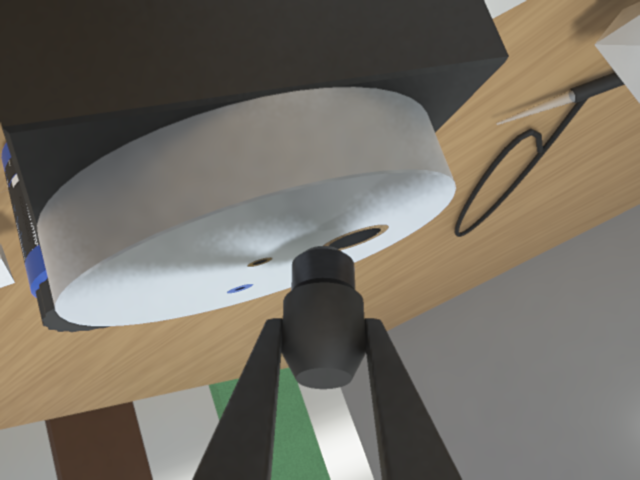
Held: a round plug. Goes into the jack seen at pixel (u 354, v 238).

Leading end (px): [323, 257]
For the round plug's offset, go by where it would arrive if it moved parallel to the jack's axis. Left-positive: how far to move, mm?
-10.4 mm
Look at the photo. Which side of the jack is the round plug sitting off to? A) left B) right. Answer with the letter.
A
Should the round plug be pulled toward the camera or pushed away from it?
pushed
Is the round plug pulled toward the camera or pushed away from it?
pulled
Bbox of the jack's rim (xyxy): [327, 227, 381, 249]
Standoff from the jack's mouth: 6.9 mm
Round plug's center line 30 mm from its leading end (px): [323, 359]
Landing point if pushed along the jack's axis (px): [315, 234]
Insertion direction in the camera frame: [-0.31, -0.92, 0.22]
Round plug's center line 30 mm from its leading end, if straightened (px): [358, 363]
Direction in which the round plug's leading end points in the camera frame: [0.00, -0.83, 0.56]
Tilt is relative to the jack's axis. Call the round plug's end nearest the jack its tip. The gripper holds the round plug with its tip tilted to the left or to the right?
The tip is tilted to the right.
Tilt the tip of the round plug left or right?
Left
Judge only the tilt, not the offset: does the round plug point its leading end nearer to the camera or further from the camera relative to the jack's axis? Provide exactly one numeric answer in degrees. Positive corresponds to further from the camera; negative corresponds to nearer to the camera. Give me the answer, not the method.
23
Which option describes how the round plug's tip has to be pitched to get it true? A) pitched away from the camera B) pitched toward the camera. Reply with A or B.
B
